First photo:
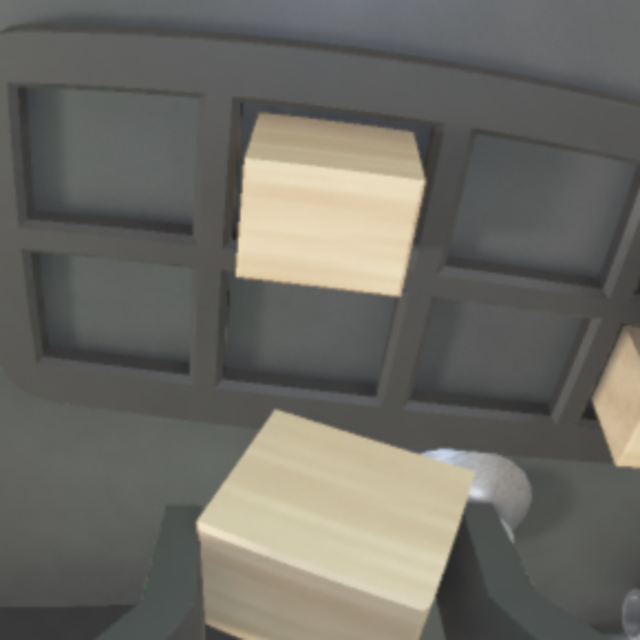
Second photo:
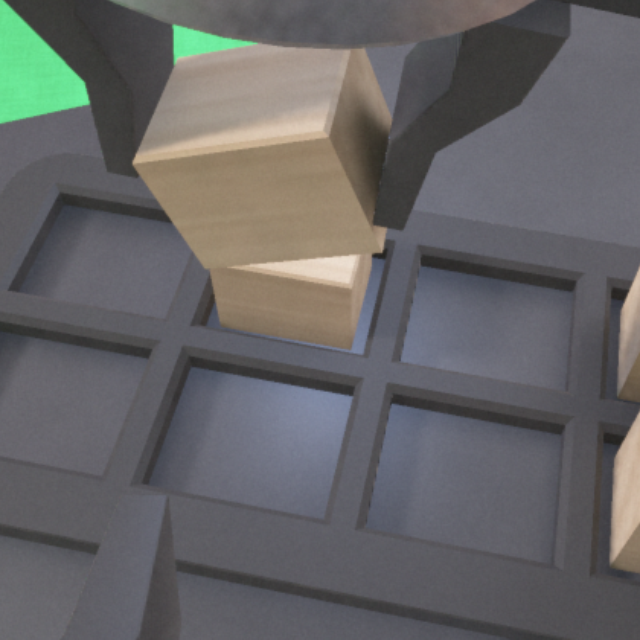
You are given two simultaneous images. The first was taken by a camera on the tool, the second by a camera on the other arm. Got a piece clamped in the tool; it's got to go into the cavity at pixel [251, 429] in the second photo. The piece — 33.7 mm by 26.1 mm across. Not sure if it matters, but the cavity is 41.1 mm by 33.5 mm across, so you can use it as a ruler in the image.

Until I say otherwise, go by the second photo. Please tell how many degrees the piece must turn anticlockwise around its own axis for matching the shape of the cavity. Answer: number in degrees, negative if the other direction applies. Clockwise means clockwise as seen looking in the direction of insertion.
-3

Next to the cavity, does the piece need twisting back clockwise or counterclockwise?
clockwise

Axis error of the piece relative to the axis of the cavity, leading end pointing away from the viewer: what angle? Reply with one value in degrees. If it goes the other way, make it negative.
-7

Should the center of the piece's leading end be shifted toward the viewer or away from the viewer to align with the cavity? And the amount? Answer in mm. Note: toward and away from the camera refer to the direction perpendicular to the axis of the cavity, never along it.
11 mm toward

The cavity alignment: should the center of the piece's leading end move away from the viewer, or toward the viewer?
Toward
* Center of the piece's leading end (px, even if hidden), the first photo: [364, 492]
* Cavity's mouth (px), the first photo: [306, 342]
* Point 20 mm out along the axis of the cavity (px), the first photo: [302, 395]
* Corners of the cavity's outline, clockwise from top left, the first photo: [227, 276], [400, 296], [376, 401], [221, 383]
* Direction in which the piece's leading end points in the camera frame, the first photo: [0.39, -0.51, 0.77]
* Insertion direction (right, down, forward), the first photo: [0.06, -0.60, 0.80]
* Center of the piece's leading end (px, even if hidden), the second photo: [306, 208]
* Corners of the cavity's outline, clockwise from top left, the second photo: [187, 352], [355, 382], [323, 516], [139, 480]
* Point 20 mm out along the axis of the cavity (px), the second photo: [244, 386]
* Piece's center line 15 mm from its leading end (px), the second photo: [275, 149]
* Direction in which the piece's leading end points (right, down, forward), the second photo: [0.29, 0.62, 0.73]
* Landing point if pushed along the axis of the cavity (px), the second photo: [315, 378]
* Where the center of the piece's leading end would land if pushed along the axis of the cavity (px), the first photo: [360, 294]

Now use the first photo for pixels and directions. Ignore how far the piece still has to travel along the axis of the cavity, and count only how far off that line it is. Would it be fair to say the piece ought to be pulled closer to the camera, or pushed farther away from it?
pushed

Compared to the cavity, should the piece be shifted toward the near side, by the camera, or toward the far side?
Toward the far side, 15 mm.

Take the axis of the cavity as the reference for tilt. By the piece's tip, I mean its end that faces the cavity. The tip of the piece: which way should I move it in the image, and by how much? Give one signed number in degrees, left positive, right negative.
19°
